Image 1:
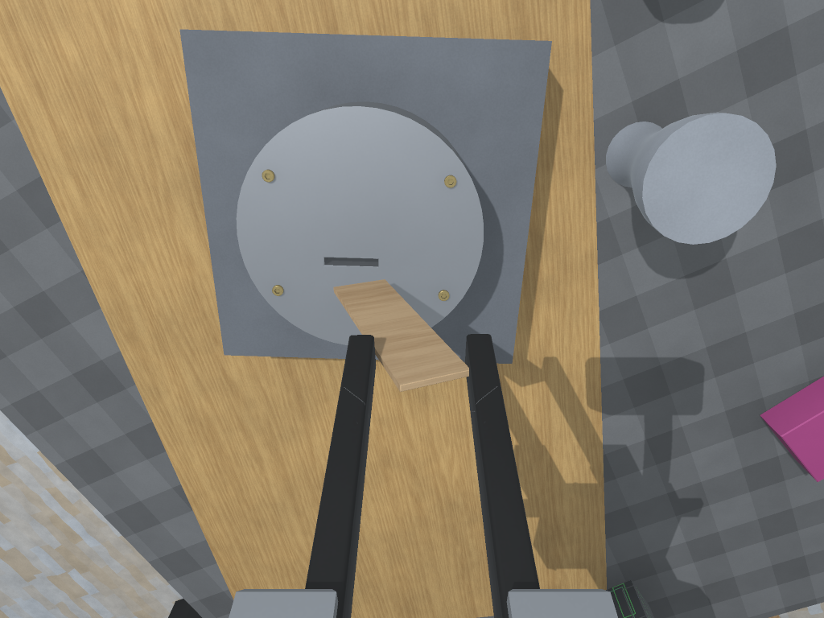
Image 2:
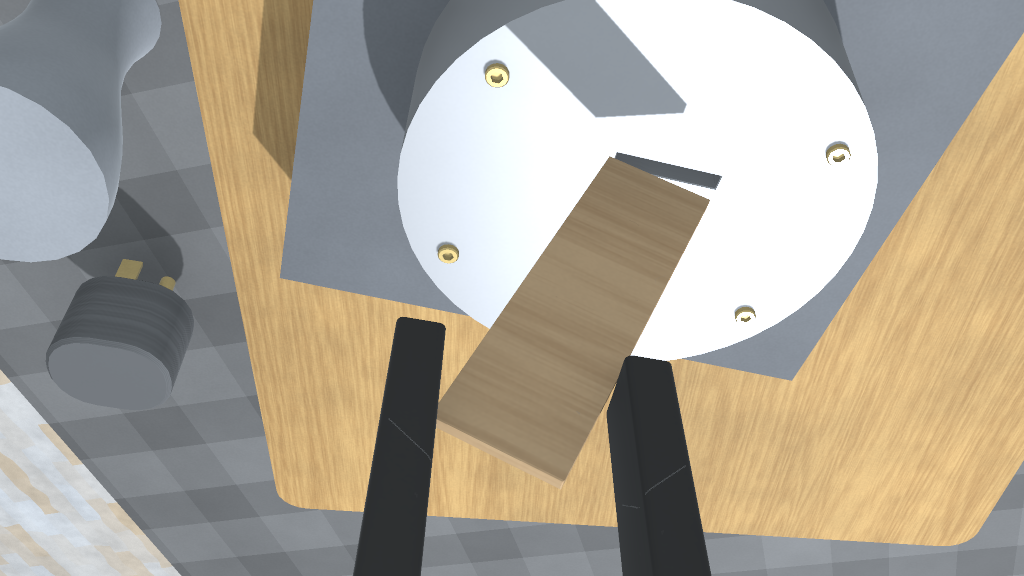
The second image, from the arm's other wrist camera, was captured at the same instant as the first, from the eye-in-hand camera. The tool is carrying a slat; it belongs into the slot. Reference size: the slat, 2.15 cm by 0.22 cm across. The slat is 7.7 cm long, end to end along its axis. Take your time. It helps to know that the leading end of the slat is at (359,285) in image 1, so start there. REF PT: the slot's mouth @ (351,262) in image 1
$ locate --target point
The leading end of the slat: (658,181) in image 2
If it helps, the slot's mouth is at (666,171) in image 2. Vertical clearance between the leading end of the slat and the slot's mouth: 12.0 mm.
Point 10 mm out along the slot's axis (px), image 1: (348,270)
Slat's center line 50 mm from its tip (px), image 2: (564,337)
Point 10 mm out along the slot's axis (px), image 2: (670,201)
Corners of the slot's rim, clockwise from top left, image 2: (617,153), (721,176), (715,189), (612,165)
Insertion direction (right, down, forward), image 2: [0.04, -0.69, 0.72]
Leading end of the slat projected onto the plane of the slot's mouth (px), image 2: (654,145)
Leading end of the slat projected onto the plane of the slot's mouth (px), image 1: (362,275)
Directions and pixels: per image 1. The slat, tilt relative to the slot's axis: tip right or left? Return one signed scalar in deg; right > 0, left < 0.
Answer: -21
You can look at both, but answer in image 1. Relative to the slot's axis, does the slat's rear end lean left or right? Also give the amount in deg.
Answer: Right, 21 deg
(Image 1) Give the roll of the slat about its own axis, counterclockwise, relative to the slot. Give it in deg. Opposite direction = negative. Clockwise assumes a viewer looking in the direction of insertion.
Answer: 2
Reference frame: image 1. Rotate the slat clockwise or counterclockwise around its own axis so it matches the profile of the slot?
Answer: Clockwise
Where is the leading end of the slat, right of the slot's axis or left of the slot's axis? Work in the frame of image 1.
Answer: Right
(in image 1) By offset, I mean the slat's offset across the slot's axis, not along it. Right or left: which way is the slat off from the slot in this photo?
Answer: It's off to the right.
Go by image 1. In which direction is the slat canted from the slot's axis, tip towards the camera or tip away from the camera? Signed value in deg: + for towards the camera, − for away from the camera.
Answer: -7
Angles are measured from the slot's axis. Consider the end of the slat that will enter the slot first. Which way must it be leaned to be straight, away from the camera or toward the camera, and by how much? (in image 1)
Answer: Toward the camera, 7°
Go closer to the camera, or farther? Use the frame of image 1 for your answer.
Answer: Closer.
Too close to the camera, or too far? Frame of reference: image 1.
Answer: Too far.
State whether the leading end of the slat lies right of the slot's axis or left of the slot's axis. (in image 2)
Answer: Left
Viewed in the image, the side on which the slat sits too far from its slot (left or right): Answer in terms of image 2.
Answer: Left
